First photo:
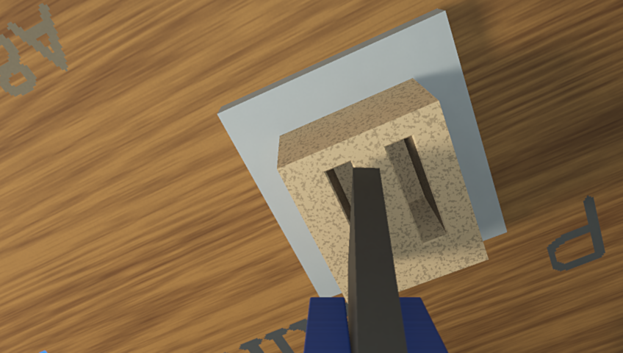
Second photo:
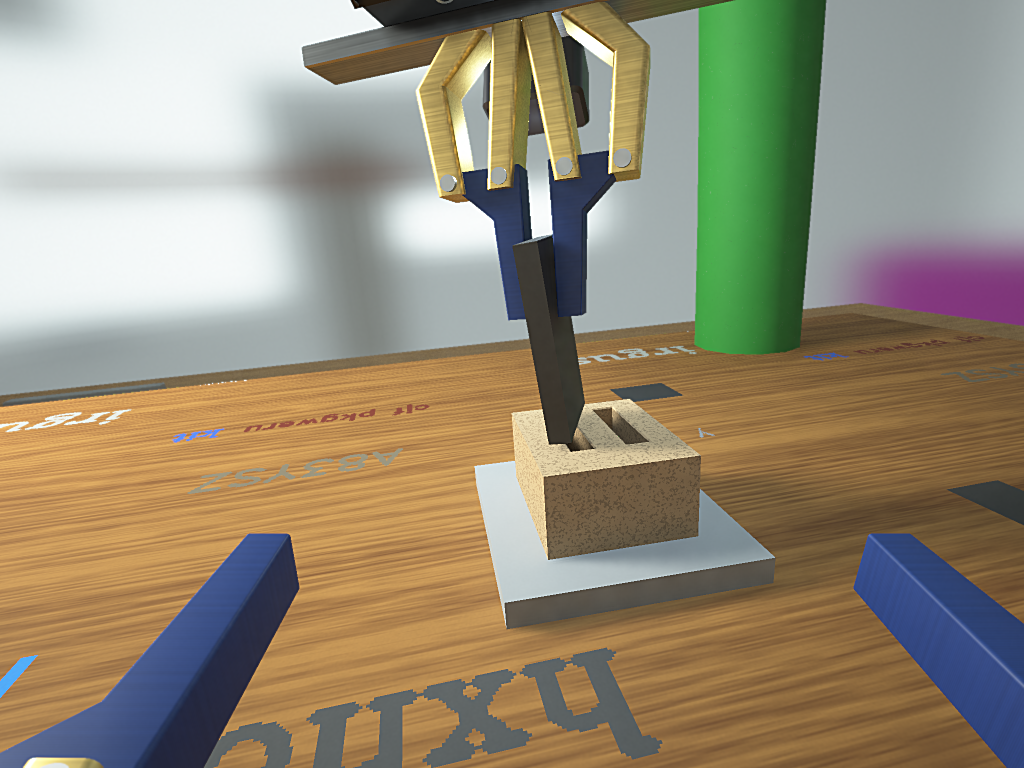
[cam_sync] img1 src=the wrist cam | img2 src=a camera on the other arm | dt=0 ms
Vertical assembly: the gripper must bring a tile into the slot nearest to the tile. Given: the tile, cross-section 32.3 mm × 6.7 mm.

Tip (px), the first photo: [362, 220]
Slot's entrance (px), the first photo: [360, 216]
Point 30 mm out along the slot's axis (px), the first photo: [381, 289]
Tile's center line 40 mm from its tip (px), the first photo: [369, 340]
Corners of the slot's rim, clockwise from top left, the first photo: [325, 172], [351, 161], [392, 255], [369, 264]
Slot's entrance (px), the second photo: [568, 429]
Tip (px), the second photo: [568, 422]
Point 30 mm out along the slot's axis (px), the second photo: [564, 337]
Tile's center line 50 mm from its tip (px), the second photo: [541, 263]
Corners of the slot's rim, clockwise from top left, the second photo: [546, 414], [566, 412], [594, 448], [571, 451]
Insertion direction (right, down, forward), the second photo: [0.07, 0.96, 0.28]
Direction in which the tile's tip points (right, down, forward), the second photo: [0.19, 0.94, 0.28]
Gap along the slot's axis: 3 mm
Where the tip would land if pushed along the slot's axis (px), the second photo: [568, 429]
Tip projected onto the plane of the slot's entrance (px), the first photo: [361, 215]
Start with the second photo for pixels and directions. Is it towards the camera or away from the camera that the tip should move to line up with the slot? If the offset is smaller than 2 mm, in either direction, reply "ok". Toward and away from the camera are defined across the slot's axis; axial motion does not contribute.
ok
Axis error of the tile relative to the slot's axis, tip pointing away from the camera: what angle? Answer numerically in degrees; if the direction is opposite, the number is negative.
1.1
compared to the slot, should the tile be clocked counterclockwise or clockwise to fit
counterclockwise
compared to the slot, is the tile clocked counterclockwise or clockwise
clockwise
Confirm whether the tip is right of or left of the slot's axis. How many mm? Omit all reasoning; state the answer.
0 mm
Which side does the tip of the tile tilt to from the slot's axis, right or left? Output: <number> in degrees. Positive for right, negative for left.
6.8
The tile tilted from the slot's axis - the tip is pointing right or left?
Right
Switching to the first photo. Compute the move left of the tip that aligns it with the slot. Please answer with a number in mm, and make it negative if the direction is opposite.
0
